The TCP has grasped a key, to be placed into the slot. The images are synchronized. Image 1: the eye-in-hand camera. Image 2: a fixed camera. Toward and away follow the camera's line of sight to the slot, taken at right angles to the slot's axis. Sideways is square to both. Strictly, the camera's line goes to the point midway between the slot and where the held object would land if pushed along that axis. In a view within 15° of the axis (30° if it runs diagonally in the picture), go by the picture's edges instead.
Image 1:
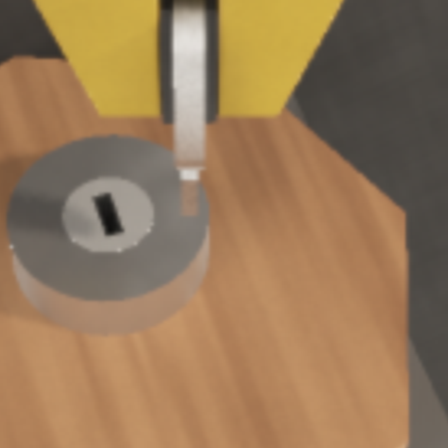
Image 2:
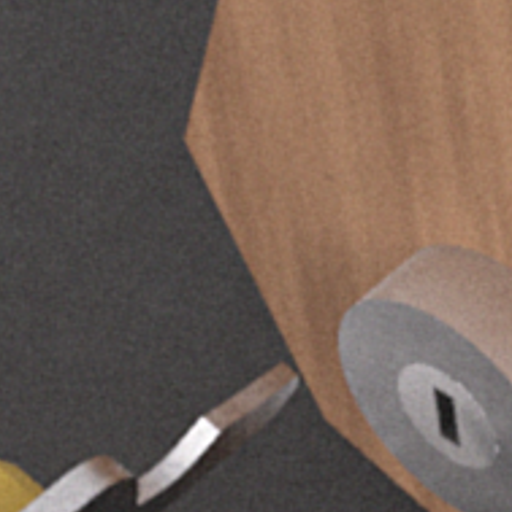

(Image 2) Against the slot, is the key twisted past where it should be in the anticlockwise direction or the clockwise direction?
clockwise
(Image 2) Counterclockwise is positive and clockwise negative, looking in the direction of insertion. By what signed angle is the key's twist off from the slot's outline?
-18°
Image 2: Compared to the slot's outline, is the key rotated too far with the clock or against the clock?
with
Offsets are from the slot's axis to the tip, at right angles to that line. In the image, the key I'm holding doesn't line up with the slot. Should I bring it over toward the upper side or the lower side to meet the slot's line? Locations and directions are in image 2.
lower
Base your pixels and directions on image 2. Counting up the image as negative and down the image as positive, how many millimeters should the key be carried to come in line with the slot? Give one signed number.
+13.1 mm
